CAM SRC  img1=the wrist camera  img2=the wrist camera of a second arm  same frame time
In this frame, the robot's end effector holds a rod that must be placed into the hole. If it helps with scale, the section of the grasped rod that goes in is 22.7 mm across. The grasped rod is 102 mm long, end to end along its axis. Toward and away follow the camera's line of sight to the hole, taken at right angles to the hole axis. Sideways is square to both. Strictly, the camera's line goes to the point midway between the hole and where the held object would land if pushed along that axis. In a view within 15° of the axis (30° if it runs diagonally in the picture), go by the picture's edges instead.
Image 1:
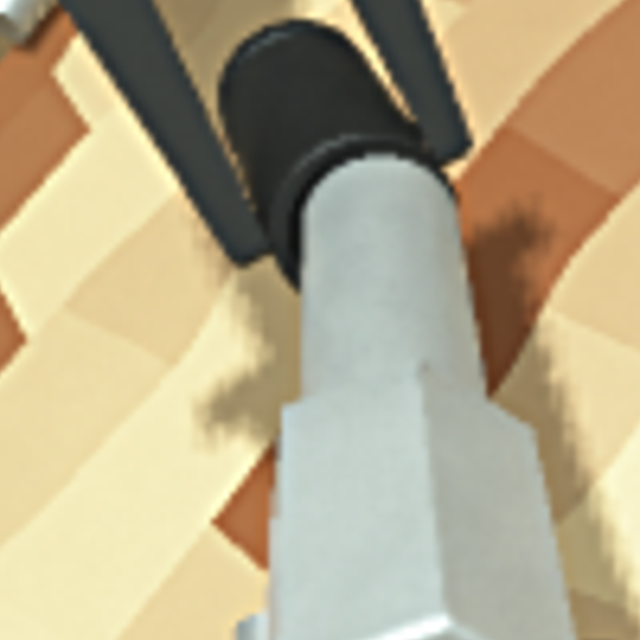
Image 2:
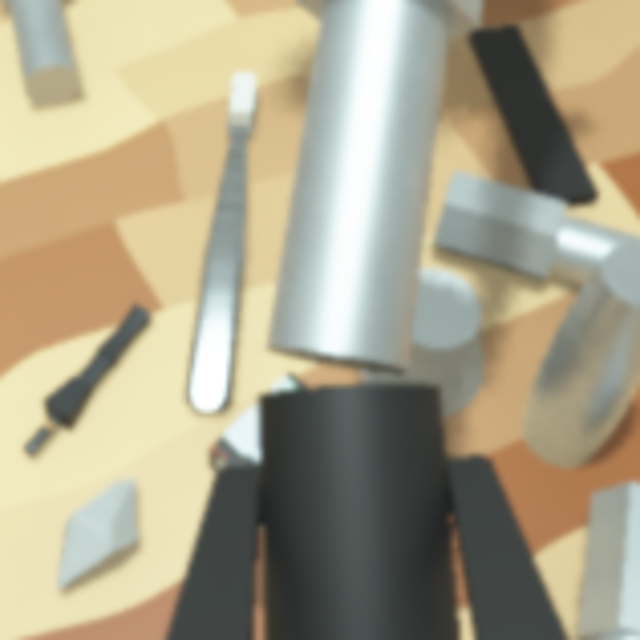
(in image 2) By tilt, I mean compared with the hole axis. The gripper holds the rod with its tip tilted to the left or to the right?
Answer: The tip is tilted to the left.
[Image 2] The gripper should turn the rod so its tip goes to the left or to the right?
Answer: So the tip goes to the right.
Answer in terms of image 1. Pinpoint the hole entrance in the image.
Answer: [365, 225]
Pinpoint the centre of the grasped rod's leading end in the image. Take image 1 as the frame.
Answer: [380, 226]
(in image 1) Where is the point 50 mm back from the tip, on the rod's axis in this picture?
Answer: [395, 427]
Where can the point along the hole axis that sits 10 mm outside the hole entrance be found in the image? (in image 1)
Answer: [380, 253]
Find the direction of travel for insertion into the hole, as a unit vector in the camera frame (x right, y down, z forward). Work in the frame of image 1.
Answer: [-0.19, -0.31, 0.93]
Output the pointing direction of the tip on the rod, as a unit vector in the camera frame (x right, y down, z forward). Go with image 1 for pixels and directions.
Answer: [0.00, -0.39, 0.92]
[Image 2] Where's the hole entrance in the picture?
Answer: [348, 391]
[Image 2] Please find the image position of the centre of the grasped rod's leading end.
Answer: [335, 360]
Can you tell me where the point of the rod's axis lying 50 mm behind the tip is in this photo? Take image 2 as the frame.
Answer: [378, 65]
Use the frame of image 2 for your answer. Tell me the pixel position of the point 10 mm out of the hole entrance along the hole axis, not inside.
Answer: [345, 326]
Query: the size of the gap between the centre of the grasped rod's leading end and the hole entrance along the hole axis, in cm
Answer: 0.46 cm
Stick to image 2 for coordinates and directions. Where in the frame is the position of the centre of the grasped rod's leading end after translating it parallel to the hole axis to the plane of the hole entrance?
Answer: [337, 391]
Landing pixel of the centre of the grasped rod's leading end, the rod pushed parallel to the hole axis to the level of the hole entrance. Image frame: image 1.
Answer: [373, 214]
